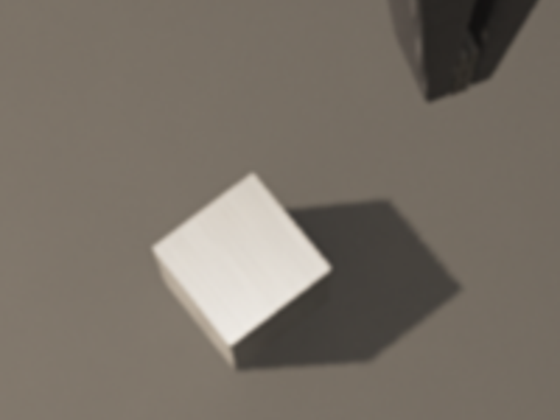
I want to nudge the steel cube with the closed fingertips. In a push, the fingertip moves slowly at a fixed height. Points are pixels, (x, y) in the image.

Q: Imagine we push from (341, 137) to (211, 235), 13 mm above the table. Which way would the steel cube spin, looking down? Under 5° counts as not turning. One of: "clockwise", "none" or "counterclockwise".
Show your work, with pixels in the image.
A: In the image, it goes mostly left.
The center of mass is at (244, 275).
The push's line passes above the center of mass.
Pushing left, above the center of mass, turns it counterclockwise.
Answer: counterclockwise
